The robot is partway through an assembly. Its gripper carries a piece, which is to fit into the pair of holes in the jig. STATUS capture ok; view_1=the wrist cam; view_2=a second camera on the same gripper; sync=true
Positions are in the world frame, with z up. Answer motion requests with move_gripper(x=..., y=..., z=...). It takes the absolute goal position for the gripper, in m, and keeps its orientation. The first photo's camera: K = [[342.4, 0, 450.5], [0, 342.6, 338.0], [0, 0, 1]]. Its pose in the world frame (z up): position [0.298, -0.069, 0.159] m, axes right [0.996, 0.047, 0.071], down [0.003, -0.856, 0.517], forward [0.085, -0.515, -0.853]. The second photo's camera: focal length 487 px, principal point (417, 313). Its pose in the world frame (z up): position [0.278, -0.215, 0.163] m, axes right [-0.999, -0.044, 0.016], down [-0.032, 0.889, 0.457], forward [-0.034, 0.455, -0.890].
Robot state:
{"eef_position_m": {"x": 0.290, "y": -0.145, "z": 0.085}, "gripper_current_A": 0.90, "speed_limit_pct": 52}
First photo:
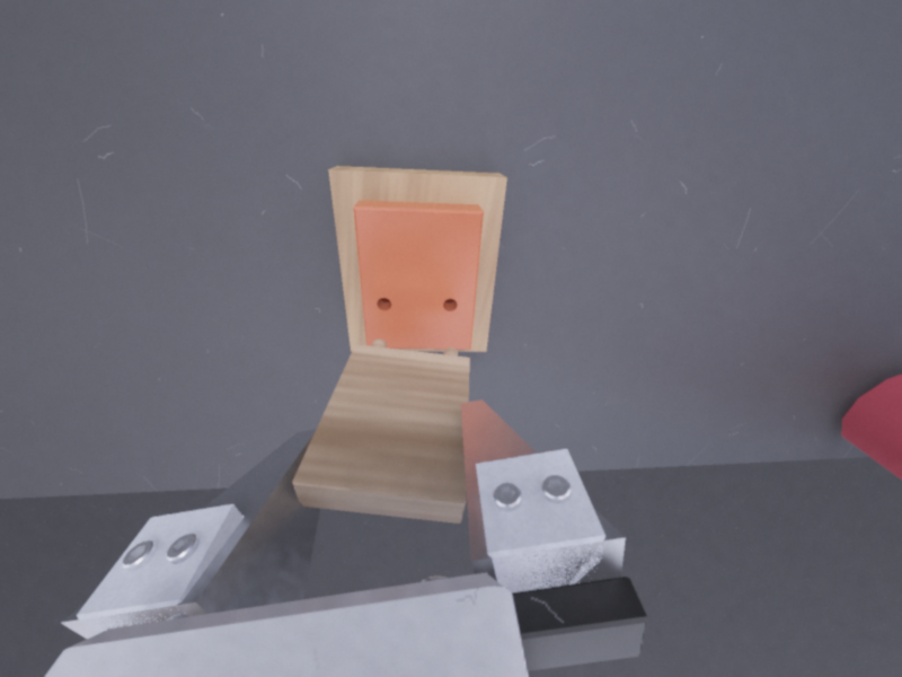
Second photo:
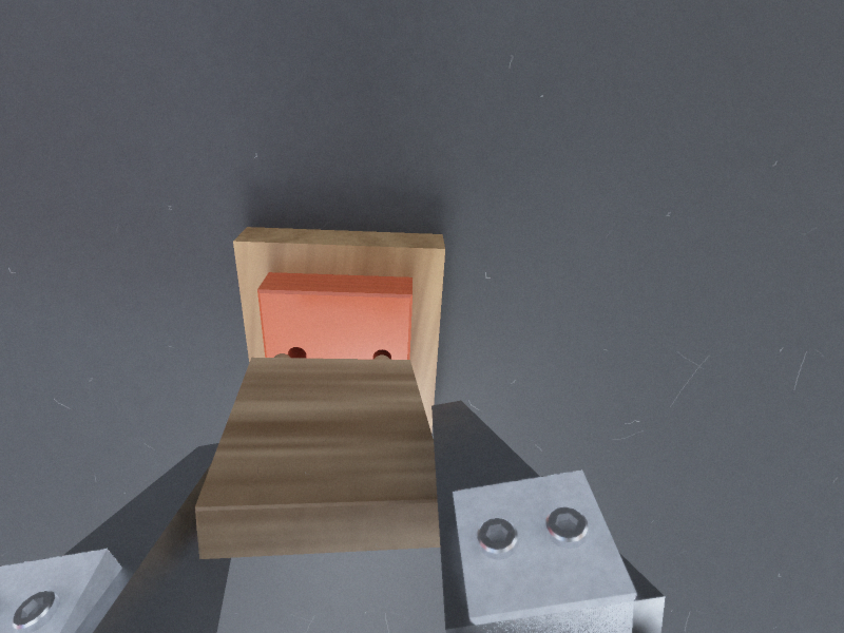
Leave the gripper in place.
move_gripper(x=0.290, y=-0.145, z=0.085)
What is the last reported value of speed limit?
52%
